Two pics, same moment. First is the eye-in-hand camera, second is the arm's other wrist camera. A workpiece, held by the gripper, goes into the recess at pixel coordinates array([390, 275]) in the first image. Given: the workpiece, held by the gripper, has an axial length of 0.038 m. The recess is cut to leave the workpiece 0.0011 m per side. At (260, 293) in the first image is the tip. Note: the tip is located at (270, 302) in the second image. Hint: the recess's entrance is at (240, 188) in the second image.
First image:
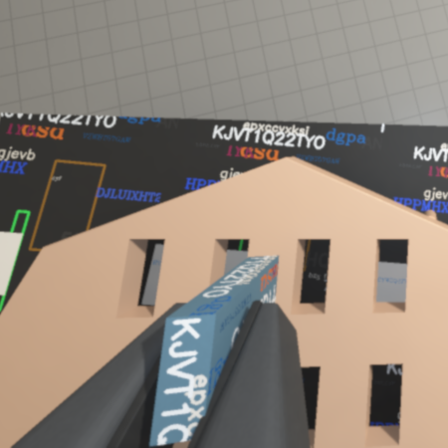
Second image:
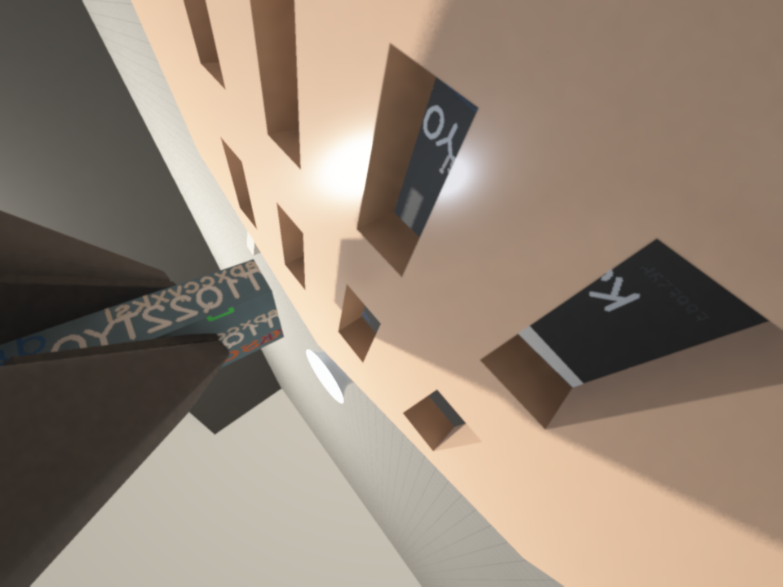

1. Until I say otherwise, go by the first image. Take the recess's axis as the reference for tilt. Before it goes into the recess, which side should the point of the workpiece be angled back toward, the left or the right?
It should be angled back toward the right.
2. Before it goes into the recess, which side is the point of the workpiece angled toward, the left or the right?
It's angled toward the left.
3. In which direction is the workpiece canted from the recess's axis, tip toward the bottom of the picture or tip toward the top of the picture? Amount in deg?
1 degree down
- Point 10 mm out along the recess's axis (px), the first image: (387, 287)
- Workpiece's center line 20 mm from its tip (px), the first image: (228, 328)
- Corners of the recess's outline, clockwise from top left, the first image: (376, 239), (408, 239), (405, 312), (372, 313)
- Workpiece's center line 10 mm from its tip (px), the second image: (220, 323)
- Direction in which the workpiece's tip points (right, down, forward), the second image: [0.79, -0.40, 0.46]
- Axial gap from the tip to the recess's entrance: 11.3 mm
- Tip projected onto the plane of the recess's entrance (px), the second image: (316, 278)
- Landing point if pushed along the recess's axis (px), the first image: (277, 278)
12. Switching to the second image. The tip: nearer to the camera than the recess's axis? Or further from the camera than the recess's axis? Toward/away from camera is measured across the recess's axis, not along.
Nearer
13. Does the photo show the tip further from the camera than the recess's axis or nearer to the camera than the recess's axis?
Nearer
